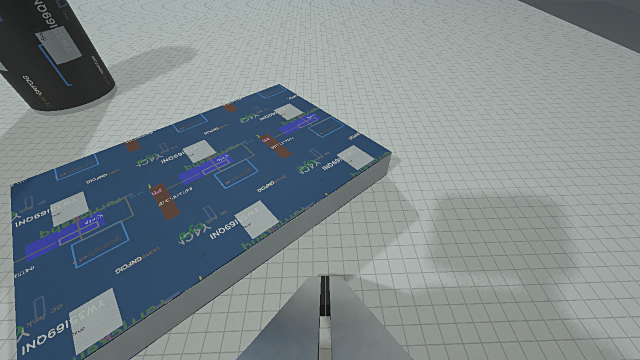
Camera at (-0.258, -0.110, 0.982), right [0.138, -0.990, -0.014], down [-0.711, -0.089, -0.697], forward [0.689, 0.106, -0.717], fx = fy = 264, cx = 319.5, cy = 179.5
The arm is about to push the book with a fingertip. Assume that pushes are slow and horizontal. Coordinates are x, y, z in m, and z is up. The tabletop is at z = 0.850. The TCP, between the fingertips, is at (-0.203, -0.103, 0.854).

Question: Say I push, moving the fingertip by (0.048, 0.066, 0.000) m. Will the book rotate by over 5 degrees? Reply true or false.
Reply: false

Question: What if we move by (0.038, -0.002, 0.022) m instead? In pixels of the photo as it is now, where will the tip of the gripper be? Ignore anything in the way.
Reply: (338, 194)

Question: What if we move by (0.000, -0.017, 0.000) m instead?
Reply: (359, 285)
